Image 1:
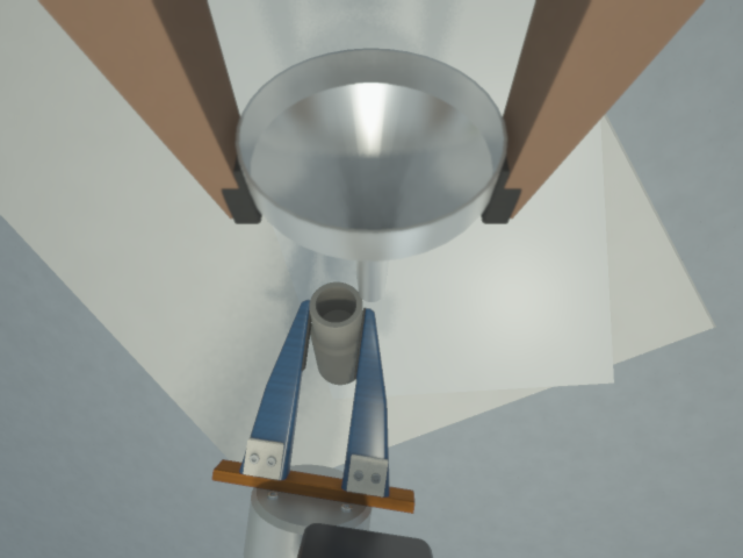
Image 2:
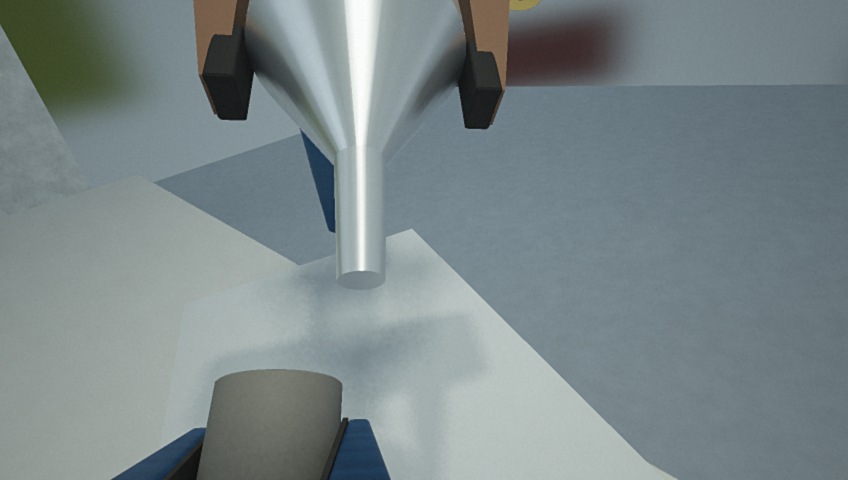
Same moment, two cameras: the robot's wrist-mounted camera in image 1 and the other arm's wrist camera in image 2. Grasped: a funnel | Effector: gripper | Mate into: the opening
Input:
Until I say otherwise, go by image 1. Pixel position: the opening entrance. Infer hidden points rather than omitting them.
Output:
(336, 304)
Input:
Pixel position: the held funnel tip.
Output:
(371, 290)
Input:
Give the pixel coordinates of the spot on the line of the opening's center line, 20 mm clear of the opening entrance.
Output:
(334, 280)
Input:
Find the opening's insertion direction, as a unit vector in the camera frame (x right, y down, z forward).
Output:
[-0.03, 0.54, 0.84]
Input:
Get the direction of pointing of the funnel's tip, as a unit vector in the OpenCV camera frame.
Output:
[0.00, 0.51, 0.86]
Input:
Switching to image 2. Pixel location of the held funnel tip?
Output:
(361, 280)
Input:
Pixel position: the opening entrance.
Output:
(281, 384)
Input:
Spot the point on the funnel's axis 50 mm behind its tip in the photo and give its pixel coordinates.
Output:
(359, 110)
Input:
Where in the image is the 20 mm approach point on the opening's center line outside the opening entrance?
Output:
(291, 290)
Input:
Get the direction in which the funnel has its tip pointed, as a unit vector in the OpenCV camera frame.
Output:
[0.08, 0.88, -0.47]
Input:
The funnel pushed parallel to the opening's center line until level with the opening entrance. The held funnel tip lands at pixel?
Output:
(358, 376)
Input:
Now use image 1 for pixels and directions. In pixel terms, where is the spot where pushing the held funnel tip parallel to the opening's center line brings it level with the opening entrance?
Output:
(370, 314)
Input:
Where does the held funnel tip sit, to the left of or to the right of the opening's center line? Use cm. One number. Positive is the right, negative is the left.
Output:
1.50
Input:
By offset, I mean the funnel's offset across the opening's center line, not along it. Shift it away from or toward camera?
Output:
Away
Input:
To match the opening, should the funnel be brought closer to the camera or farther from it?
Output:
Farther
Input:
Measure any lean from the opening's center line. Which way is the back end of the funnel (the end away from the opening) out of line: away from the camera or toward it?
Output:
Toward it
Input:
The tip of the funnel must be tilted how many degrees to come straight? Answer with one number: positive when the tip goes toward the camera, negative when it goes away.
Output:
+1.7°
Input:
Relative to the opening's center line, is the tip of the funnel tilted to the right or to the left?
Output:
right
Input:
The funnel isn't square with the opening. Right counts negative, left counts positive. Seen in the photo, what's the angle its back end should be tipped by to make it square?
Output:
-1.9°
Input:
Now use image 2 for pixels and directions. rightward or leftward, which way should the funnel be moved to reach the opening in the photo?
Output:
leftward
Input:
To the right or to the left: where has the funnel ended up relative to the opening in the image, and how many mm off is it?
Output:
To the right, 14.7 mm
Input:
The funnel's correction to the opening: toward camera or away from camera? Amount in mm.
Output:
Away from camera, 6.3 mm.
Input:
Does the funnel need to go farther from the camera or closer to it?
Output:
Farther from the camera, by 6.3 mm.
